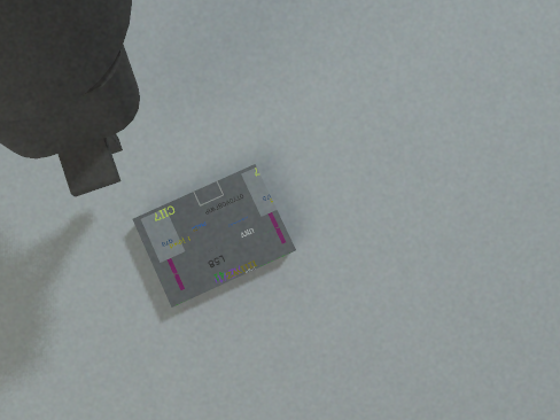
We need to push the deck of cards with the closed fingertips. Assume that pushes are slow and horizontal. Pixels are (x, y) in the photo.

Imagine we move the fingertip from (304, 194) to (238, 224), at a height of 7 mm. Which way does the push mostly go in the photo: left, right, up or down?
left

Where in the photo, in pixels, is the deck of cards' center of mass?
(213, 236)

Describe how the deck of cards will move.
It slides along with almost no turn.
